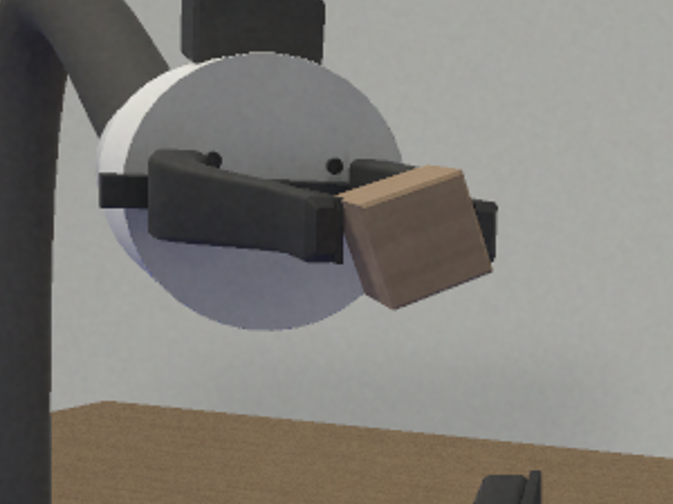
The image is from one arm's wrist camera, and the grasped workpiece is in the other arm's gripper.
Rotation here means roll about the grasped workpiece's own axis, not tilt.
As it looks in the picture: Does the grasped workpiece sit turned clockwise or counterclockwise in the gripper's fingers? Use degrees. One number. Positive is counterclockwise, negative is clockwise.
21
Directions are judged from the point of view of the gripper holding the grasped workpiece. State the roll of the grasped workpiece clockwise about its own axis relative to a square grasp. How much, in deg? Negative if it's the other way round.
21
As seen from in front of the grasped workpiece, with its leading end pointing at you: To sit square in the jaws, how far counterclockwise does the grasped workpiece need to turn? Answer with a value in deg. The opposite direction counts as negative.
-21
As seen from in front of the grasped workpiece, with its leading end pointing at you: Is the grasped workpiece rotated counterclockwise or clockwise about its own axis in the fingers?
counterclockwise
